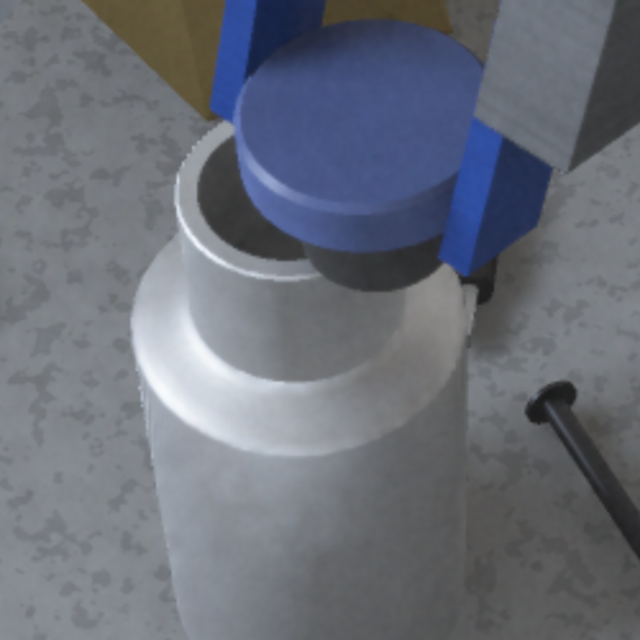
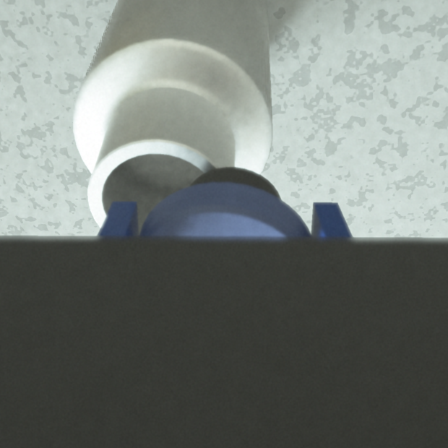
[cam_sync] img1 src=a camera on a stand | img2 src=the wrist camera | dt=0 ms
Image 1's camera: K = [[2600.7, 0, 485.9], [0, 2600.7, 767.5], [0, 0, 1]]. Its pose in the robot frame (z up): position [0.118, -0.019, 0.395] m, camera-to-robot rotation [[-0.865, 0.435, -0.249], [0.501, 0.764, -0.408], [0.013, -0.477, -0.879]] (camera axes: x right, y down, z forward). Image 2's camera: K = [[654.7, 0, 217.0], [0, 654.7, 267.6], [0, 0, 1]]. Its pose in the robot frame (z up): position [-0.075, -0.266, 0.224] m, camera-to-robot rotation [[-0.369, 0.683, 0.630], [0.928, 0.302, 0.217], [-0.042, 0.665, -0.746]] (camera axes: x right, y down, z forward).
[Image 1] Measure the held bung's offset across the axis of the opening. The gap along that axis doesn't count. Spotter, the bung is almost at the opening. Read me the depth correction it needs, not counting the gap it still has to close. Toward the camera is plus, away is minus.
-10.7 mm
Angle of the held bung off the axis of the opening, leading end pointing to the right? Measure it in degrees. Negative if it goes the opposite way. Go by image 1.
+3
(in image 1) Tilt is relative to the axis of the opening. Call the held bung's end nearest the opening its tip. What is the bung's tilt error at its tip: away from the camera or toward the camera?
The tip is off by 2° toward the camera.
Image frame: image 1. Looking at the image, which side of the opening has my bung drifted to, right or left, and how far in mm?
Right, 12.6 mm
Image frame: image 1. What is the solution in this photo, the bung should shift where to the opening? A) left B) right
A
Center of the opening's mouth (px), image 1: (288, 188)
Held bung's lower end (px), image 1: (379, 233)
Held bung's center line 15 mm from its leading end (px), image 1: (371, 158)
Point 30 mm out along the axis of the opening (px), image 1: (276, 38)
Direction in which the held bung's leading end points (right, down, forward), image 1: [0.04, 0.51, 0.86]
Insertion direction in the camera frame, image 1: [-0.01, 0.48, 0.88]
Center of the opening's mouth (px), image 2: (160, 204)
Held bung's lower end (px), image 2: (233, 208)
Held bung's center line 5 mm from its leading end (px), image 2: (231, 222)
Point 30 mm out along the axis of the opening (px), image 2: (143, 296)
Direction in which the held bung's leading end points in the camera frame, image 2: [0.11, -0.66, 0.74]
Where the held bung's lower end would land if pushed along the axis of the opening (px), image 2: (233, 203)
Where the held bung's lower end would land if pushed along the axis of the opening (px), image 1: (380, 242)
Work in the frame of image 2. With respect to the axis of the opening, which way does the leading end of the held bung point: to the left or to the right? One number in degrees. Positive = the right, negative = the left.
+4
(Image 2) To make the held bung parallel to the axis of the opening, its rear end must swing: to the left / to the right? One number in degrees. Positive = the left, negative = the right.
-4
